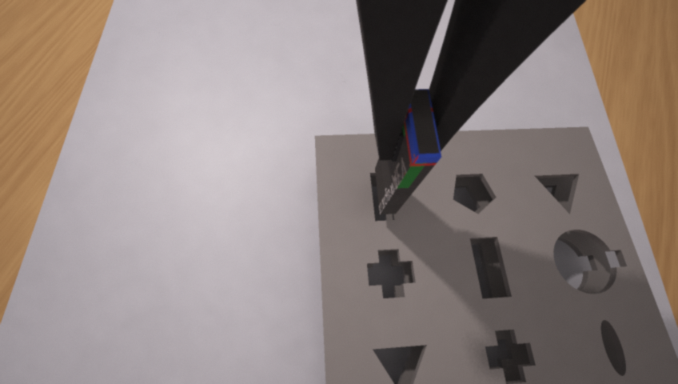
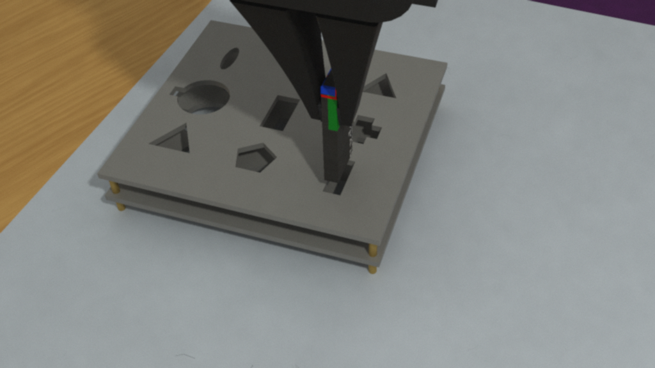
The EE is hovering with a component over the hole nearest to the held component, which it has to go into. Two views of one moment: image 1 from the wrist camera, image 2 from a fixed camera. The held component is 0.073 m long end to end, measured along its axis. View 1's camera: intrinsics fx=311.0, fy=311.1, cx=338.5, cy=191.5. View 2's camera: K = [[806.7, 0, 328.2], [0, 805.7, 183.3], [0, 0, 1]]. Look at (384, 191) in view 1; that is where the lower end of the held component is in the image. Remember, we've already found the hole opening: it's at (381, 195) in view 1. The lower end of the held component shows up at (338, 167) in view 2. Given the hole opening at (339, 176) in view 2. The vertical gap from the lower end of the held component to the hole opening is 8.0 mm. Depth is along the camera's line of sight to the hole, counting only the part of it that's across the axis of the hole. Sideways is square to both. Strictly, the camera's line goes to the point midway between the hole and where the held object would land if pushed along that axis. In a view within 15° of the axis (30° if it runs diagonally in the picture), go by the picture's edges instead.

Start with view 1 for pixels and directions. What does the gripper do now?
It's lined up and straight, so push it straight in.
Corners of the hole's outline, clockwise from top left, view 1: (369, 172), (388, 172), (394, 220), (375, 221)
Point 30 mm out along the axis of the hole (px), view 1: (392, 176)
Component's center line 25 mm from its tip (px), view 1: (394, 174)
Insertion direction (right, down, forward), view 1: [-0.05, 0.34, 0.94]
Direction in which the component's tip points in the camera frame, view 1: [-0.05, 0.33, 0.94]
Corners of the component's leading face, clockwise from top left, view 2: (339, 151), (350, 154), (337, 182), (326, 180)
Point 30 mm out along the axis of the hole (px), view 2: (338, 140)
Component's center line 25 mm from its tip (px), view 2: (338, 136)
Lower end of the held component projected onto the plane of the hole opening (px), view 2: (338, 176)
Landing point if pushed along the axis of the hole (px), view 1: (382, 195)
